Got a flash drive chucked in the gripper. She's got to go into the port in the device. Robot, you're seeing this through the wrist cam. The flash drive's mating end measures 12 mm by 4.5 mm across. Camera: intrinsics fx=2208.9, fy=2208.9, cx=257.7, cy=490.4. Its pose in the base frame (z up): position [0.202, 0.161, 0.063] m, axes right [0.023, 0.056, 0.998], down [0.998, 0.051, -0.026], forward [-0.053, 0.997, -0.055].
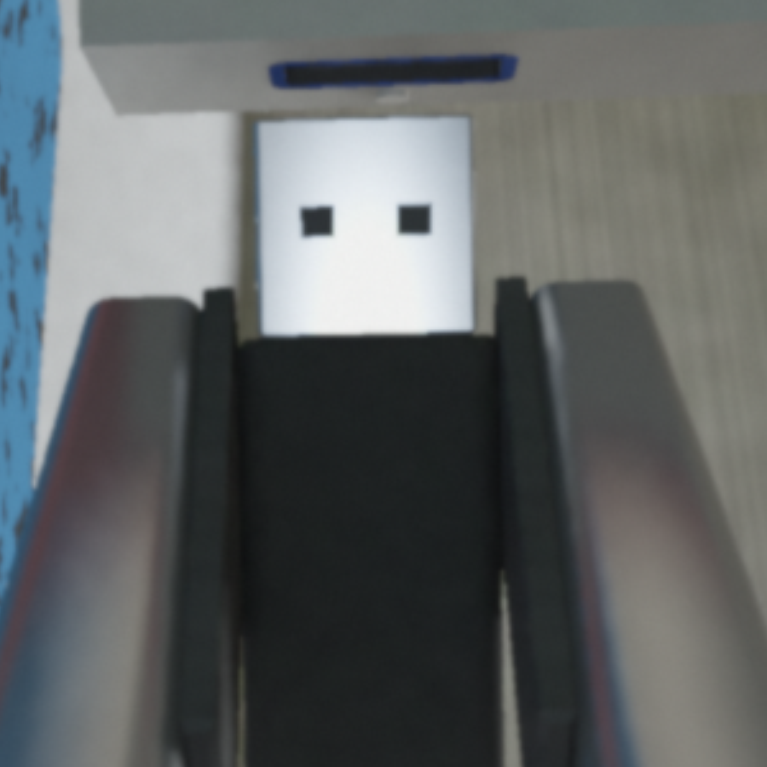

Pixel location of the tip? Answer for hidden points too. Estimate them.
(364, 119)

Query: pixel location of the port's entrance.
(392, 72)

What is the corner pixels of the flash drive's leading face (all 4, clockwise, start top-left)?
(253, 118), (474, 112), (470, 121), (258, 126)

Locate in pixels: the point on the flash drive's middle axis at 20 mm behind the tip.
(369, 479)

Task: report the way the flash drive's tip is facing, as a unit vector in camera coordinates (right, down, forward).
[-0.02, -1.00, -0.06]

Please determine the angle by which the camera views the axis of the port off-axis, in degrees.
76

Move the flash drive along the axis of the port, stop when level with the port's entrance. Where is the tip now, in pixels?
(362, 62)

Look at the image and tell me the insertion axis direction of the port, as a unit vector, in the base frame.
[-1.00, 0.00, 0.00]

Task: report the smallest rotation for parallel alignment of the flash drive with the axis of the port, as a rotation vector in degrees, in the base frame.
[0, -1, -6]

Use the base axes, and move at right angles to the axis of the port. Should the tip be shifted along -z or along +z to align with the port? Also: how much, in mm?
1.7 mm +z

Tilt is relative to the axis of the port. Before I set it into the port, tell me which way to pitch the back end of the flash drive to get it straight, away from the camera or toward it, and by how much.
Toward the camera by 6°

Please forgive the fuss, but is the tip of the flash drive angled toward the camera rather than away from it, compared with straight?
Yes

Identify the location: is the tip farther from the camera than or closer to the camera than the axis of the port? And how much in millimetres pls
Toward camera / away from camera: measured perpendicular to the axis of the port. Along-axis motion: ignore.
2.5 mm closer

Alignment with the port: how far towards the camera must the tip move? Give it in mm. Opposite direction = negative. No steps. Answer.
-2.5

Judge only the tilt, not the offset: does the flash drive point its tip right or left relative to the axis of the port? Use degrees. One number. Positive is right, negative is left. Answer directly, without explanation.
1

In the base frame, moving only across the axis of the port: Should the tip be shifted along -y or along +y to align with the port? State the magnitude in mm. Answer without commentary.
2.5 mm +y
